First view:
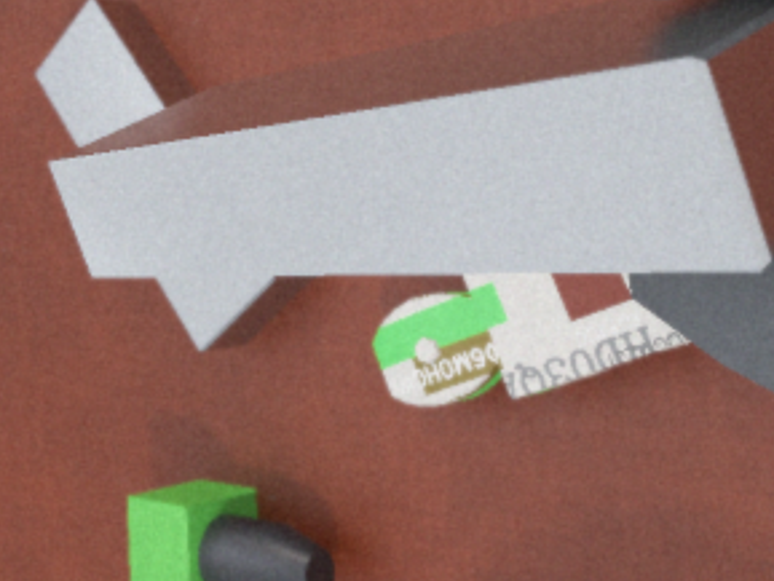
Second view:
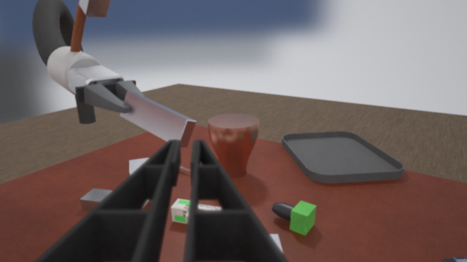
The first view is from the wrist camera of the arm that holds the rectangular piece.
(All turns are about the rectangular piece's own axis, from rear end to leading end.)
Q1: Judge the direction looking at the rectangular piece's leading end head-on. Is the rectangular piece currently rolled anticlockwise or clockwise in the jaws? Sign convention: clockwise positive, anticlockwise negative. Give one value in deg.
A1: +19.6
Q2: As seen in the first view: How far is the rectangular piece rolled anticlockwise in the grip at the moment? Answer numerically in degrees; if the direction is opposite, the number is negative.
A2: +19.6
